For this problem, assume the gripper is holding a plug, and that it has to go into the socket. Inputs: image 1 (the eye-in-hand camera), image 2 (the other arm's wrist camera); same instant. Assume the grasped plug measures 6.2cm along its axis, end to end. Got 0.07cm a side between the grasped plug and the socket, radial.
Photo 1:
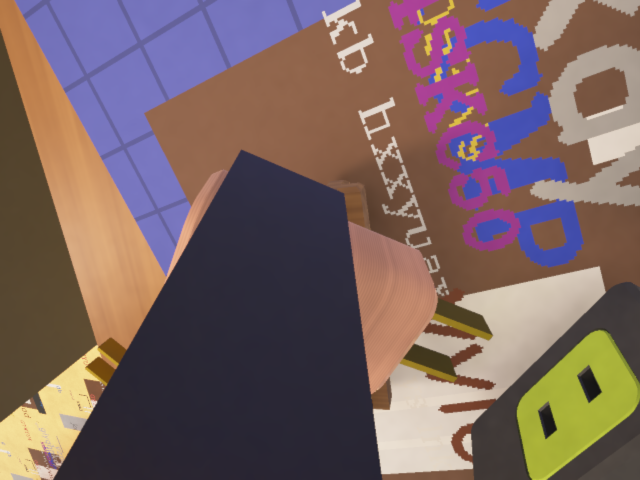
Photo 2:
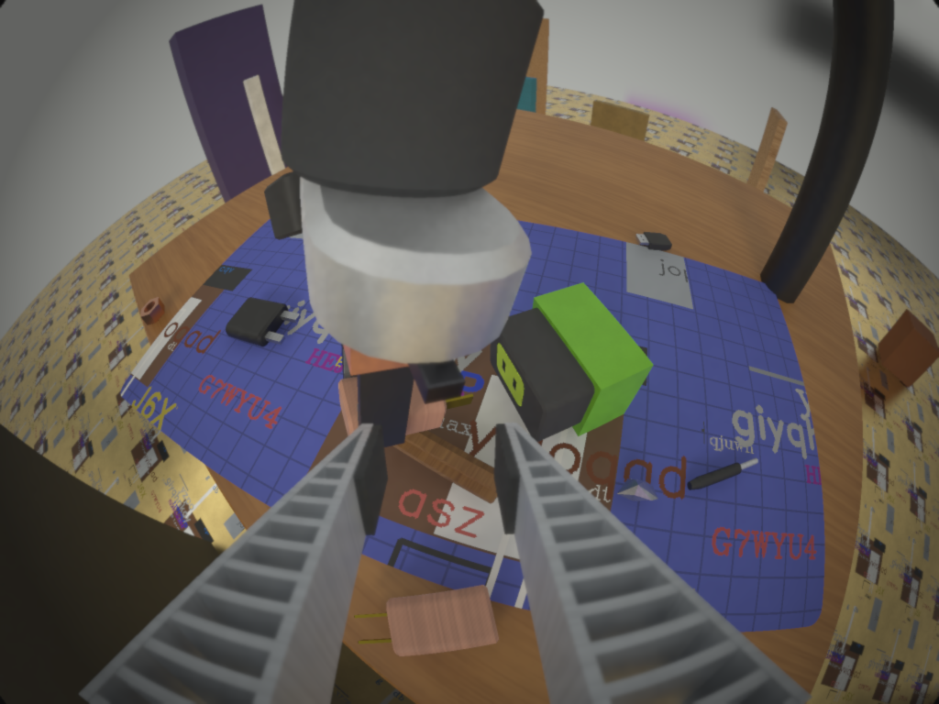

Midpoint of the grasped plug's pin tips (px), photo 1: (469, 349)
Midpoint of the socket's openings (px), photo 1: (567, 402)
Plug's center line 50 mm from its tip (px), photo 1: (245, 266)
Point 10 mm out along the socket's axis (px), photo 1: (525, 377)
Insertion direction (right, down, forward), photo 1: [0.86, 0.50, -0.05]
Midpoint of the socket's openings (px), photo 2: (509, 374)
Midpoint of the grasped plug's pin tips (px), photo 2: (467, 389)
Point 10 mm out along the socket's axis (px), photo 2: (491, 381)
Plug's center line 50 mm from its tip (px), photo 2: (369, 408)
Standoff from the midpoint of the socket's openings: 23 mm
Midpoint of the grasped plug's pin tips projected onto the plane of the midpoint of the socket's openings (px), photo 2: (509, 373)
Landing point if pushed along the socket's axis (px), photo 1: (568, 407)
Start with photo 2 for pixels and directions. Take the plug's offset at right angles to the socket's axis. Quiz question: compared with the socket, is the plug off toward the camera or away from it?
Toward it
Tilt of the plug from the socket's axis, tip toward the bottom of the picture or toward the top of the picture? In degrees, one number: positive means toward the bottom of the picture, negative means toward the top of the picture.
8
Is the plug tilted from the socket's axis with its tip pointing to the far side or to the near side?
Far side
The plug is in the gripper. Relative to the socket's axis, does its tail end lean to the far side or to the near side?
Near side
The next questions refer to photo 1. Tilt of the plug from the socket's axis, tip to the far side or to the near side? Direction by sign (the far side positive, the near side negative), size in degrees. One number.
14
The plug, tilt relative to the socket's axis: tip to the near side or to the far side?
Far side
